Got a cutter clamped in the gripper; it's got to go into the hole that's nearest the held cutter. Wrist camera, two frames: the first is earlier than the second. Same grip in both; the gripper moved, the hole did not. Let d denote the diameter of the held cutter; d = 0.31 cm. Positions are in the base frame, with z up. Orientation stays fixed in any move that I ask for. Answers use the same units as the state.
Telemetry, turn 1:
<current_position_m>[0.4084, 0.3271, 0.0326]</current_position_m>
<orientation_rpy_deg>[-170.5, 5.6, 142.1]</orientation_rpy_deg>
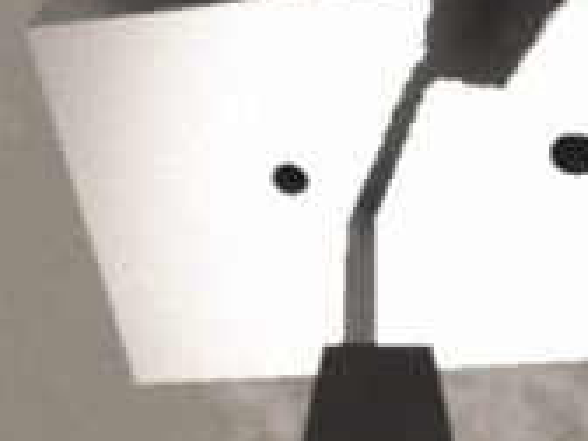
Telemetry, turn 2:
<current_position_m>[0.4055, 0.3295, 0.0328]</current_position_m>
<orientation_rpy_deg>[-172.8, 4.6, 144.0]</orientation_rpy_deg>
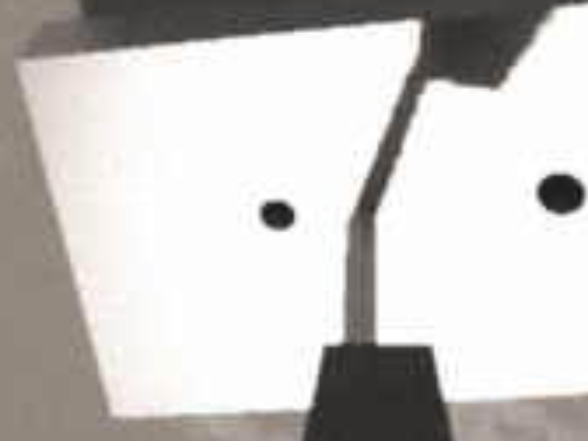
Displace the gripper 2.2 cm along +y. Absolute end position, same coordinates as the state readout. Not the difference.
[0.4055, 0.3515, 0.0328]
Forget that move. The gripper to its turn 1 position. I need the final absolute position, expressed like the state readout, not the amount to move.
[0.4084, 0.3271, 0.0326]
